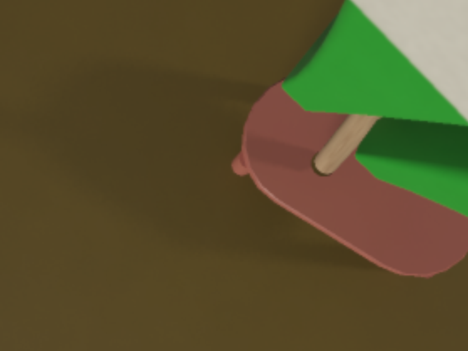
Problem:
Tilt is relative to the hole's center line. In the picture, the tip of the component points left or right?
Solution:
left
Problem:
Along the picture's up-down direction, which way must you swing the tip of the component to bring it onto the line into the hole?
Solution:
Upward
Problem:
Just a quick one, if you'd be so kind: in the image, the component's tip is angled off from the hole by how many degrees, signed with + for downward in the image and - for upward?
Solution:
+11°
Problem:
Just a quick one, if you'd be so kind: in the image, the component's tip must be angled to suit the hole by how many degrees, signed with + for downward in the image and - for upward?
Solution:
-11°
